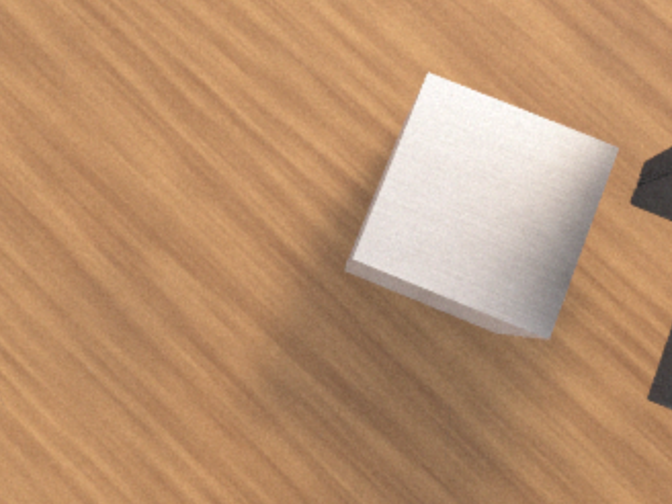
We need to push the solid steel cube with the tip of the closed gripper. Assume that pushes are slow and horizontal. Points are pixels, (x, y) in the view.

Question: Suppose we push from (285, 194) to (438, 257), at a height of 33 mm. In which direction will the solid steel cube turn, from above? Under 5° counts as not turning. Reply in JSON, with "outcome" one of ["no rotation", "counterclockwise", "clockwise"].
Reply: {"outcome": "counterclockwise"}
